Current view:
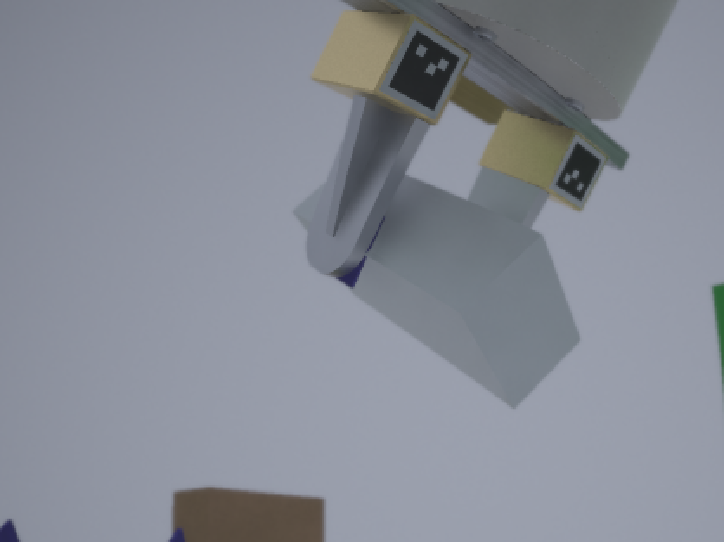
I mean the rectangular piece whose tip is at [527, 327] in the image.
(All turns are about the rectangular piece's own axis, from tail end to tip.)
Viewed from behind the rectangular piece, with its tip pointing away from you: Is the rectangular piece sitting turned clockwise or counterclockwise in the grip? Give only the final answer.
Counterclockwise
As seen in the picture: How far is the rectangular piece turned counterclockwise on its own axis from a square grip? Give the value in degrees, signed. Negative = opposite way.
-30
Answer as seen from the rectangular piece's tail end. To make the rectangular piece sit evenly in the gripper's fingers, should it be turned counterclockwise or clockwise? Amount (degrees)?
Clockwise, 30°
